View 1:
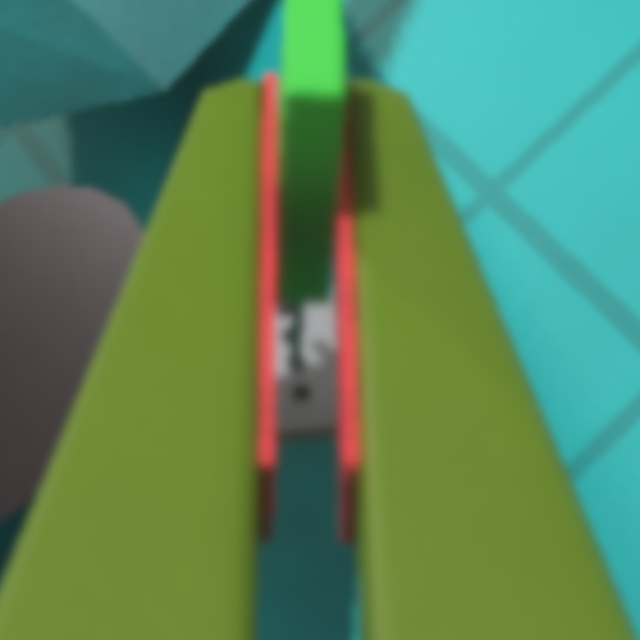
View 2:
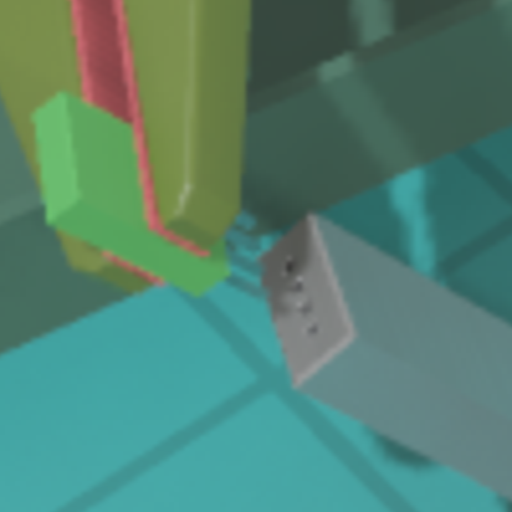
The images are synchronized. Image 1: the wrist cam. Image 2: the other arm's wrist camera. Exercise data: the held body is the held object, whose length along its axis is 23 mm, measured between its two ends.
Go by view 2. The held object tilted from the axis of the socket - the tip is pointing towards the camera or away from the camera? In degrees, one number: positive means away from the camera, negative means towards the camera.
-1
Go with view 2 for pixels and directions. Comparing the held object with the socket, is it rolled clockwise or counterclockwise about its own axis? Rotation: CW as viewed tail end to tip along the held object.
Clockwise
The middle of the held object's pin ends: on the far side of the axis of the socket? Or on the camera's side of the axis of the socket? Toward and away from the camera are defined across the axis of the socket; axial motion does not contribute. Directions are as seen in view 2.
Far side
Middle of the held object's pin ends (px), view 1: [294, 313]
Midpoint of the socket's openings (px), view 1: [294, 349]
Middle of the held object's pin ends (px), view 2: [259, 259]
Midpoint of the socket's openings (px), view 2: [300, 297]
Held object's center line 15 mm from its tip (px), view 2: [126, 192]
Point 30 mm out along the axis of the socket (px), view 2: [38, 154]
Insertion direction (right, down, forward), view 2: [0.56, 0.40, 0.72]
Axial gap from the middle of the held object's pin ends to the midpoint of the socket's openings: 5 mm
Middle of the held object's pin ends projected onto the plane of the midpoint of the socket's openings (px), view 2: [298, 281]
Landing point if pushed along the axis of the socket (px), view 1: [292, 367]
